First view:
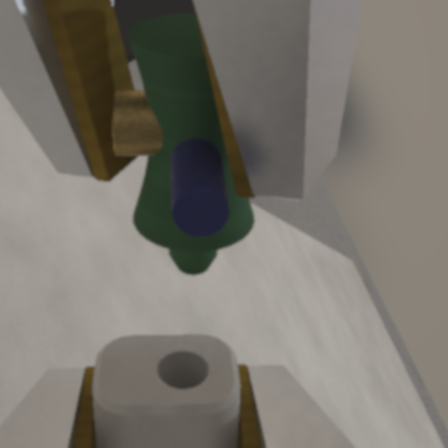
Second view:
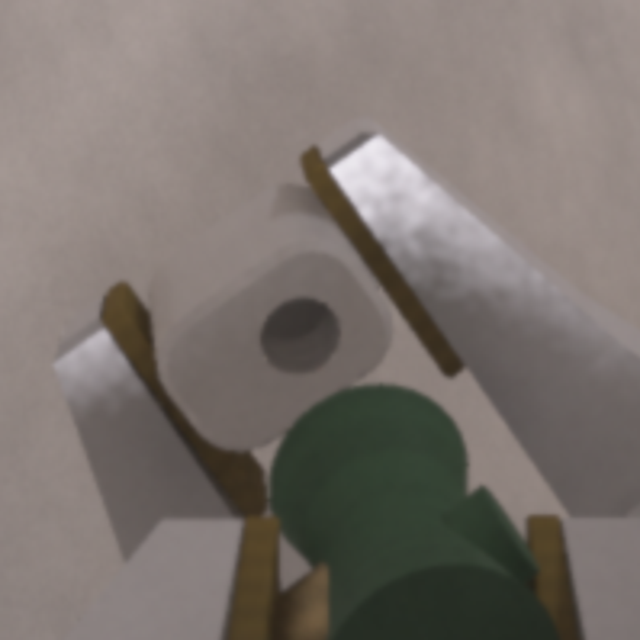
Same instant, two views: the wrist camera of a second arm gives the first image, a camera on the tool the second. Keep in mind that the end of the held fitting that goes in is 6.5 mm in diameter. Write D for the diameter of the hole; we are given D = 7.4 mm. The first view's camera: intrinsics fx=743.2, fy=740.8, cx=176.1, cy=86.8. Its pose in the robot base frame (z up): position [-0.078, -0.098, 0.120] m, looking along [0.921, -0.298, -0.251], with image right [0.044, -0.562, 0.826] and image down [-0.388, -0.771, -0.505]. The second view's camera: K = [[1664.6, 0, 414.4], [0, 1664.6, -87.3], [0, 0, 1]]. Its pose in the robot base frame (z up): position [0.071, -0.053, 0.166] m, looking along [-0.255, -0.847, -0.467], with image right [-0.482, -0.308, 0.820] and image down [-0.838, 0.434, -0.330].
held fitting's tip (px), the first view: x=193, y=265
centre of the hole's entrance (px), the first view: x=182, y=368
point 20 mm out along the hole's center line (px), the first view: x=183, y=252
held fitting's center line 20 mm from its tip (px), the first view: x=194, y=129
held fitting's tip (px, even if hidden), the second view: x=352, y=432
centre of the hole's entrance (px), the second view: x=301, y=336
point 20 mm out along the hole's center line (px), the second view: x=336, y=441
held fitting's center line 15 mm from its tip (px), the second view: x=388, y=530
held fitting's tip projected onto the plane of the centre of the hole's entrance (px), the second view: x=318, y=336
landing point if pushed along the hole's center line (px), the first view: x=192, y=373
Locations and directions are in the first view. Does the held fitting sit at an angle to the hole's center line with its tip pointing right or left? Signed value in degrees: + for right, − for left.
0
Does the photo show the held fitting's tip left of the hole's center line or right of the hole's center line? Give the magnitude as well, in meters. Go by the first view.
right, 0.0013 m
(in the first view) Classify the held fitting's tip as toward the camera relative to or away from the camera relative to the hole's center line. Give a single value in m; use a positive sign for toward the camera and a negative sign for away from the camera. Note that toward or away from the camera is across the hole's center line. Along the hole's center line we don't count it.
0.0009
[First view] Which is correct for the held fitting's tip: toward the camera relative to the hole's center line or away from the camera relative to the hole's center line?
toward
